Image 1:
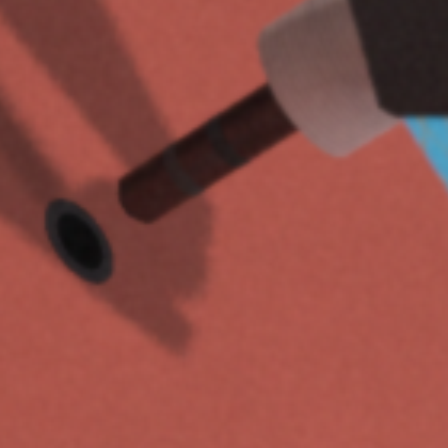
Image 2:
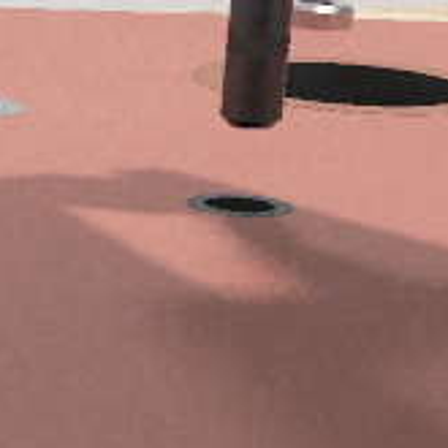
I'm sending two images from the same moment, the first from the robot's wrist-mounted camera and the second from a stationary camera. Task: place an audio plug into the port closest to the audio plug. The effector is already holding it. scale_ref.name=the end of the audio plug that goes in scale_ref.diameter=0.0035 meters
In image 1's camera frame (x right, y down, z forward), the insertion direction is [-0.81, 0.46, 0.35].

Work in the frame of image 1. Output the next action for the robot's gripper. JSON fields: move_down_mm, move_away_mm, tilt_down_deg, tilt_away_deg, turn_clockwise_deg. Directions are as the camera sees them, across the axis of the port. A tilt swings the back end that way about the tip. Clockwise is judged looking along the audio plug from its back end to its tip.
{"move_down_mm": 0.2, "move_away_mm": 0.1, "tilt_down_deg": 0, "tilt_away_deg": 0, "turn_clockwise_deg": 0}
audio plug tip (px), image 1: [131, 203]
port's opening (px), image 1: [79, 241]
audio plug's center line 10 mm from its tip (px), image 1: [254, 124]
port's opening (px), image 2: [240, 205]
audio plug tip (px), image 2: [250, 125]
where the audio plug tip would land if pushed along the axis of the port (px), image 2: [242, 206]
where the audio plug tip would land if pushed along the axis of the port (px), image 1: [76, 238]
